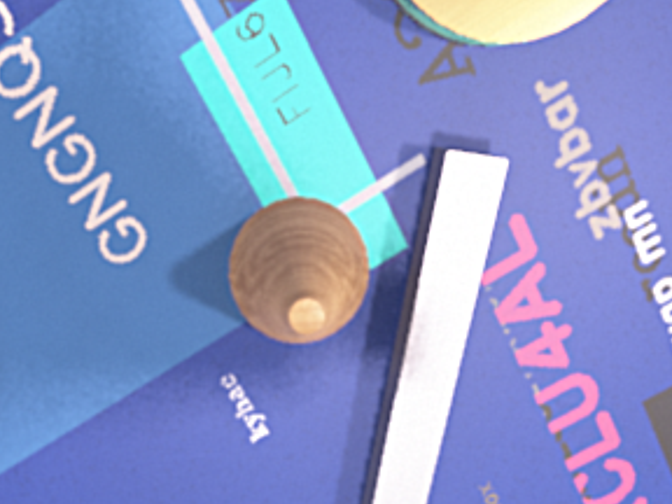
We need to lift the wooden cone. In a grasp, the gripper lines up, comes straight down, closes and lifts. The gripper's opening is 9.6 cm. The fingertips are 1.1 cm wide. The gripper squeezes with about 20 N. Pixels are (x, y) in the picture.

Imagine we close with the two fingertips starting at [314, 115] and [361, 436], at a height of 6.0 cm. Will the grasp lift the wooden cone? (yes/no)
no
